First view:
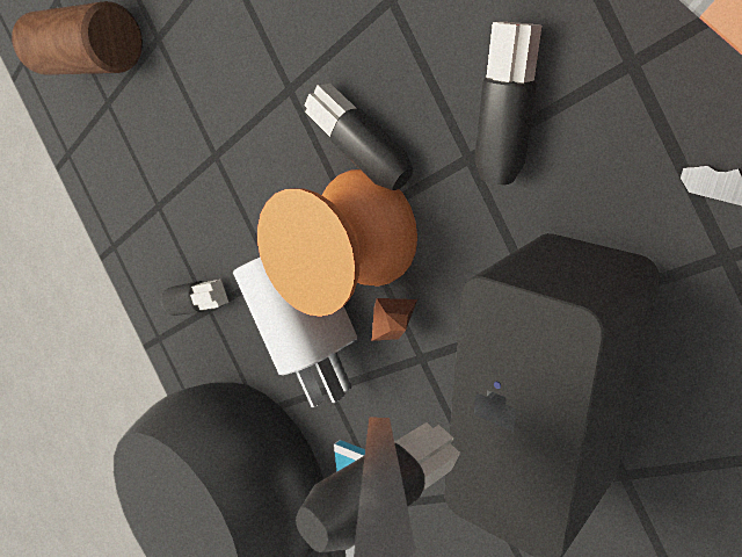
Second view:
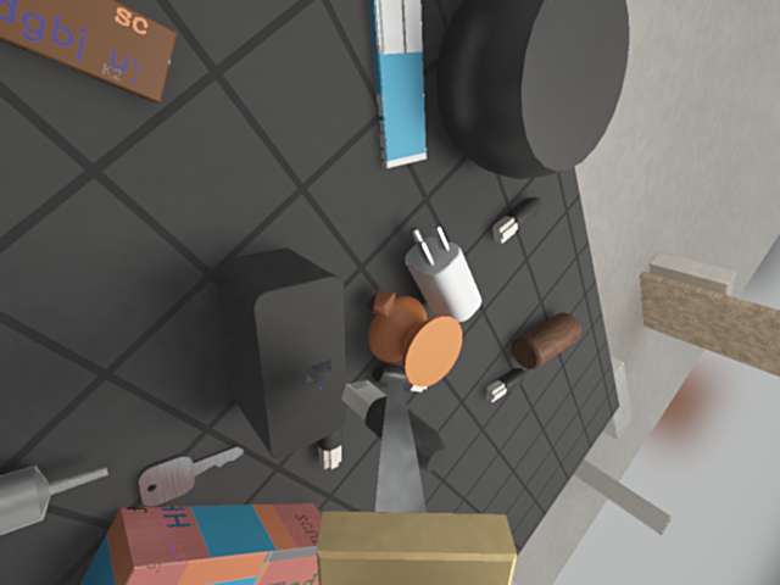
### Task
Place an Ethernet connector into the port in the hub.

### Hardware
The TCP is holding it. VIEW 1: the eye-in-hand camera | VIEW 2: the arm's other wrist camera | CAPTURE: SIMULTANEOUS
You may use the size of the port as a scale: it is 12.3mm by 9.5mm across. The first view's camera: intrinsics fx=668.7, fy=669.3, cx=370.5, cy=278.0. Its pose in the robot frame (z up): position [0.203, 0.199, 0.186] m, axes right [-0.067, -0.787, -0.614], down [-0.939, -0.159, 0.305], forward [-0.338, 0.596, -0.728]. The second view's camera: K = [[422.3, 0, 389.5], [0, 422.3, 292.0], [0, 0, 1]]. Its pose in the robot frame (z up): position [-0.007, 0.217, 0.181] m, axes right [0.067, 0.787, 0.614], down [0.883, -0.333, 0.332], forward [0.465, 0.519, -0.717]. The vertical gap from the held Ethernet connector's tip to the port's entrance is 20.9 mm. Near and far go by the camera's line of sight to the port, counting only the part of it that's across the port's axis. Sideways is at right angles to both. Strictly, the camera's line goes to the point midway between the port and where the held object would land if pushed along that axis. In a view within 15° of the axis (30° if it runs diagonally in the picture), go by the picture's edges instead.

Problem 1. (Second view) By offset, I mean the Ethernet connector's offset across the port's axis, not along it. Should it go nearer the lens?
Yes

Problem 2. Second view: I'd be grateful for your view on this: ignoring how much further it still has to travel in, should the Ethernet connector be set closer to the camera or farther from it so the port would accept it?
closer

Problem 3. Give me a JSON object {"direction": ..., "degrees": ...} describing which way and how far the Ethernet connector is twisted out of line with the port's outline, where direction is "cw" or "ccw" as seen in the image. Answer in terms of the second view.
{"direction": "cw", "degrees": 17}

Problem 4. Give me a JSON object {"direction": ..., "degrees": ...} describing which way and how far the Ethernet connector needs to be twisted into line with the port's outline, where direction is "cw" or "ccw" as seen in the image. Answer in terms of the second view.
{"direction": "ccw", "degrees": 17}

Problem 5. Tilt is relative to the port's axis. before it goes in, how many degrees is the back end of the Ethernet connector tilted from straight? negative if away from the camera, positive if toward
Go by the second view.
-6°

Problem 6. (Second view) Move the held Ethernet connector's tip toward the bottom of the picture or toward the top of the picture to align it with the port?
down
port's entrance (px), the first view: (494, 411)
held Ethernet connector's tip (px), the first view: (439, 445)
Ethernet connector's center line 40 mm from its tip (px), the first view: (326, 520)
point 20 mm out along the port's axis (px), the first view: (456, 447)
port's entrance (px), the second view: (319, 370)
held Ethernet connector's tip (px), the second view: (354, 389)
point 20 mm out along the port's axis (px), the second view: (344, 394)
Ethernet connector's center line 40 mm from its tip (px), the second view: (427, 451)
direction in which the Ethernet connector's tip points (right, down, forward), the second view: [-0.67, -0.38, 0.64]
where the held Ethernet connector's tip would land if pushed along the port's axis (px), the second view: (327, 365)
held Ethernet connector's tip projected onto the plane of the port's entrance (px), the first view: (480, 409)

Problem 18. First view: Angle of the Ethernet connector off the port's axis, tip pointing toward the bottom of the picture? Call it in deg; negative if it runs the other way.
6

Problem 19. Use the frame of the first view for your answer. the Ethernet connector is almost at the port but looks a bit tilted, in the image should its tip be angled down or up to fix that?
its tip should be angled up.

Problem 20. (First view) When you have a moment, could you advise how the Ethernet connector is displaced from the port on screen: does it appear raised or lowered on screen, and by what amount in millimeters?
Raised, 3.2 mm
